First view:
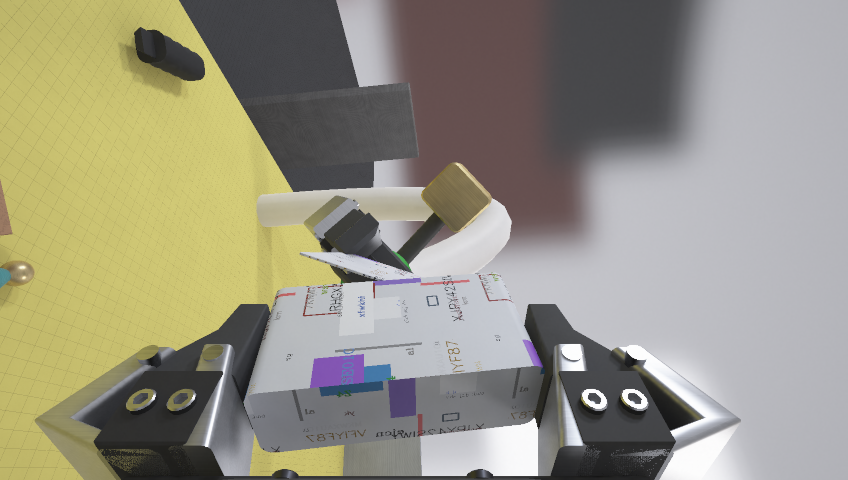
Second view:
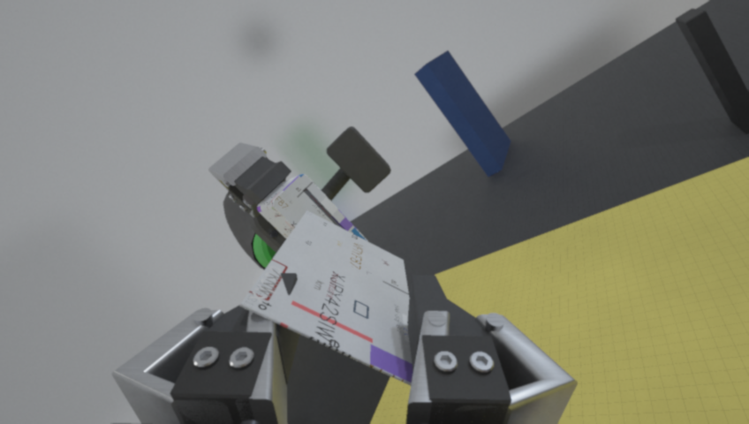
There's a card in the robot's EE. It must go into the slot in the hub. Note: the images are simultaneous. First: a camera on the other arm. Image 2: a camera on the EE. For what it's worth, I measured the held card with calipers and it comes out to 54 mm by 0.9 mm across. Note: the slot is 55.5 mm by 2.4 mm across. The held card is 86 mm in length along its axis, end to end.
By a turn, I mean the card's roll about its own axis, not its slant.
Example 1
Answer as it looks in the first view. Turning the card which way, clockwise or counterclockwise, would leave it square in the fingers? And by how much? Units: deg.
28° clockwise
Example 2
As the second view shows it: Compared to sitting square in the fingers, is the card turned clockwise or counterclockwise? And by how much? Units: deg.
28° clockwise
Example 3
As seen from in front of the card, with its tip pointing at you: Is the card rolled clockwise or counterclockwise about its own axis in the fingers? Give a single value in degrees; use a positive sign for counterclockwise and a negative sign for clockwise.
28
